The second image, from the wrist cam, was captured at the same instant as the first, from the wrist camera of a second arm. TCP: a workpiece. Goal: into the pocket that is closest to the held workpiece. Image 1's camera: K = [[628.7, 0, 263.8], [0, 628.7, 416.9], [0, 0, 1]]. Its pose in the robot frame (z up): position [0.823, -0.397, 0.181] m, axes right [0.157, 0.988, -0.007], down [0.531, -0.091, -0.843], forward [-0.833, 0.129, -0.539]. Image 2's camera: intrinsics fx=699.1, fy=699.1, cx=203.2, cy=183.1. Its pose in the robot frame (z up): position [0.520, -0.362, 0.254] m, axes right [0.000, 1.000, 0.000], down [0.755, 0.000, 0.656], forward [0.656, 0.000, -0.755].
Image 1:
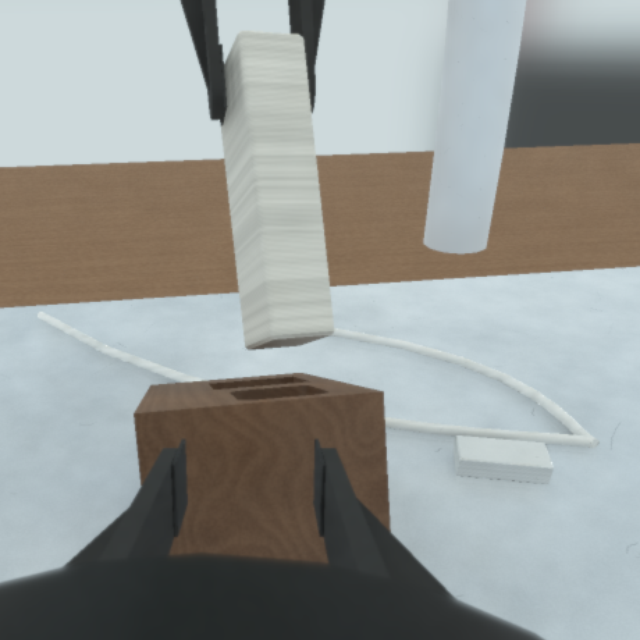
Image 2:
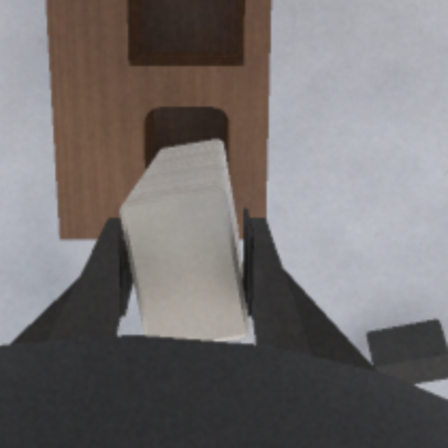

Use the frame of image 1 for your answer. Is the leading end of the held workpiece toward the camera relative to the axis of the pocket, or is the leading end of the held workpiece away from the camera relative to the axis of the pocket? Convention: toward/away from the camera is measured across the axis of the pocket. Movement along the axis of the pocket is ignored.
Toward
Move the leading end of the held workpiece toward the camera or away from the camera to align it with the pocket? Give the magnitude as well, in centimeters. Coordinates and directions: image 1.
Away, 0.4 cm
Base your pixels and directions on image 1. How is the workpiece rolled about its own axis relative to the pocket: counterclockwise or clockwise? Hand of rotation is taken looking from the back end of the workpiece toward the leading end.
Counterclockwise
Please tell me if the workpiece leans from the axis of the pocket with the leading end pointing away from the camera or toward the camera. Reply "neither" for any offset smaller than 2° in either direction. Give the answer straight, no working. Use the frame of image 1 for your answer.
Toward
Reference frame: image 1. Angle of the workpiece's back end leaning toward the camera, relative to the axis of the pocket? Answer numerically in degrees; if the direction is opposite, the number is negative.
-6
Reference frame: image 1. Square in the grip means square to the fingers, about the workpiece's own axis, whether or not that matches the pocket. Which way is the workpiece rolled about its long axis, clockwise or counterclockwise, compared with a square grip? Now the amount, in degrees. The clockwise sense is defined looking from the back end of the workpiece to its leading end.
Counterclockwise, 10°
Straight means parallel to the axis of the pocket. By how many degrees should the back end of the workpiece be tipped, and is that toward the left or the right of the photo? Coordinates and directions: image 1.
2°, toward the right.
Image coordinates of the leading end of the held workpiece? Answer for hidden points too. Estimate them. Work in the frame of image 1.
[287, 342]
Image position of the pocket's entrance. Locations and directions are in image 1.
[276, 392]
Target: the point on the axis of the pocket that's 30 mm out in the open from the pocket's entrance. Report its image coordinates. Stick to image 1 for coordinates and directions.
[269, 292]
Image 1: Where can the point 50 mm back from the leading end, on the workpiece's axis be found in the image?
[269, 173]
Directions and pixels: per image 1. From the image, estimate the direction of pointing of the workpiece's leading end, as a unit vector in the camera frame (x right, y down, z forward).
[0.11, 0.99, 0.02]
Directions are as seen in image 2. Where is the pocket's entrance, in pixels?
[186, 163]
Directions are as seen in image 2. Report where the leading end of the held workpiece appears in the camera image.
[198, 190]
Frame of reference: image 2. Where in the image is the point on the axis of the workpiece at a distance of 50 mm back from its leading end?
[192, 229]
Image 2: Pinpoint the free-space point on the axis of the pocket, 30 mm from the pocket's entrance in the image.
[184, 189]
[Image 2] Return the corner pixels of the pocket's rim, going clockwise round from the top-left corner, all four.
[143, 106], [229, 106], [228, 217], [145, 217]
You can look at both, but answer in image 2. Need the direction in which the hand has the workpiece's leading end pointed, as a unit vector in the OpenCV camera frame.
[0.02, -0.16, 0.99]
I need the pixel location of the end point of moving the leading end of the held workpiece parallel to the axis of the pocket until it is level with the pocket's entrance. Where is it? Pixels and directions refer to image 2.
[198, 177]
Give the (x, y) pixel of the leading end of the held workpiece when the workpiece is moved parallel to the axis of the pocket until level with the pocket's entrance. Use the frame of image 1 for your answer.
[291, 392]
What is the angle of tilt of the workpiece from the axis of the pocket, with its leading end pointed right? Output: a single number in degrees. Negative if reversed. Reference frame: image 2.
+1
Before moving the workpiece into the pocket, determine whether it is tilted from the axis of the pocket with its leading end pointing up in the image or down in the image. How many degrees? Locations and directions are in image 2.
Down, 6°
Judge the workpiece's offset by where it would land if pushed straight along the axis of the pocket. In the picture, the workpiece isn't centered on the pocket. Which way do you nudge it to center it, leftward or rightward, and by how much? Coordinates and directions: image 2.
Leftward, 4 mm
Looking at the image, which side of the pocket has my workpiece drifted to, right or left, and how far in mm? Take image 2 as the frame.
Right, 4 mm
